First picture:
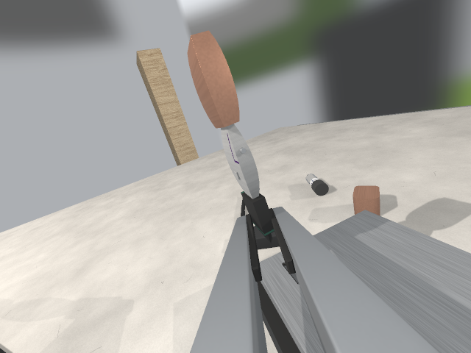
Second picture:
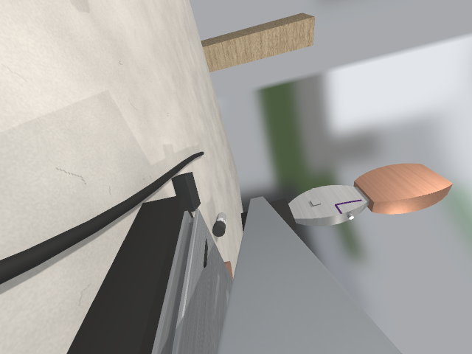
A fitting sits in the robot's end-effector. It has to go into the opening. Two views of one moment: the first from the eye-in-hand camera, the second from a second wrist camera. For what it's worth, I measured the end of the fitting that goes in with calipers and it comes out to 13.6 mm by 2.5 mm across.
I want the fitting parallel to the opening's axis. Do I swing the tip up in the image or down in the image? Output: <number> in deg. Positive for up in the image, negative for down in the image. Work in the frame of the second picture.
2
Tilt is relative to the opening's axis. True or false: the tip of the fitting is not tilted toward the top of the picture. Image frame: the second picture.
True
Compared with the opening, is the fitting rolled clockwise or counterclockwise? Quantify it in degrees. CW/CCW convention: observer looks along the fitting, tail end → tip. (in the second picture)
Counterclockwise, 1°
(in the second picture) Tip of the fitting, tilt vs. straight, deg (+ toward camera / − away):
-3°
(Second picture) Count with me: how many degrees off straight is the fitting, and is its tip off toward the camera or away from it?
3 degrees, away from the camera.
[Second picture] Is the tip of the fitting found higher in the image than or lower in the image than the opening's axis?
Higher
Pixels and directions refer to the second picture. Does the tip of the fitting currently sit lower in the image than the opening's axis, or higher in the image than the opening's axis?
Higher
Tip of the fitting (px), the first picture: [266, 235]
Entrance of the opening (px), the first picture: [292, 271]
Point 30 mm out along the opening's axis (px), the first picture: [280, 221]
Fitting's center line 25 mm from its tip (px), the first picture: [251, 193]
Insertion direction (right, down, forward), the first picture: [0.28, 0.91, 0.30]
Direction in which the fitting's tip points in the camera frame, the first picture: [0.34, 0.89, 0.31]
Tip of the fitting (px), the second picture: [242, 224]
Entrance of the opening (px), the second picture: [206, 253]
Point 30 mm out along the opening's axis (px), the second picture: [267, 242]
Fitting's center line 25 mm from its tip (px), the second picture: [292, 212]
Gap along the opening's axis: 19.9 mm
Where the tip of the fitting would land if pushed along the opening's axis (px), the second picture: [203, 232]
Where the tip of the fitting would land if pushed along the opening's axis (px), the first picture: [275, 265]
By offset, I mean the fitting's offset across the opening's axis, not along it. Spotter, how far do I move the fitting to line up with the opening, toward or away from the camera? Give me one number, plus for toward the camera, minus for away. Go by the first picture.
+6.0 mm
